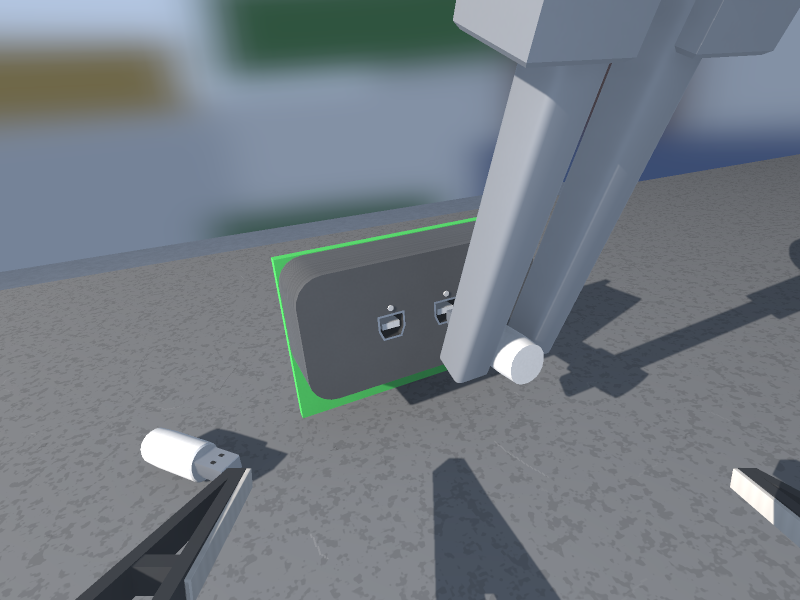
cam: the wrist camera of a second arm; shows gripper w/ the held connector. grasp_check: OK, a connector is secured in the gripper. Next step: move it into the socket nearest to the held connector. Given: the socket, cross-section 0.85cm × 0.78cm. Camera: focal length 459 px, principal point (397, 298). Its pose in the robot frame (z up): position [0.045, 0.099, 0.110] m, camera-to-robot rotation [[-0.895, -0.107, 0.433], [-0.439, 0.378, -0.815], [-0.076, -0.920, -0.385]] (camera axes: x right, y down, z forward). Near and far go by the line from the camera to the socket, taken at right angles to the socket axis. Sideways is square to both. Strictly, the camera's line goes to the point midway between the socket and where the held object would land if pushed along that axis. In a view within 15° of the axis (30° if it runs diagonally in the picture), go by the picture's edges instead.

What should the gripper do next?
It's lined up and straight, so push it straight in.
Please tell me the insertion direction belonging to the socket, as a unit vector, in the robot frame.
[0.78, -0.62, 0.00]
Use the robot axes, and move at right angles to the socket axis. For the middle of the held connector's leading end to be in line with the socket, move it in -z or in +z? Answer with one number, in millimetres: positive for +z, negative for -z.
0
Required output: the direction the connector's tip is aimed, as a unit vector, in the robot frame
[0.78, -0.62, 0.01]
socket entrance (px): (446, 311)
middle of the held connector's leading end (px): (456, 317)
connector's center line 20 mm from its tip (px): (491, 340)
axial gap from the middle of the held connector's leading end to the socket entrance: 7 mm
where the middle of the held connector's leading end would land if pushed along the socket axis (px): (446, 310)
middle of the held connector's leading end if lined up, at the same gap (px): (456, 317)
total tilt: 0°
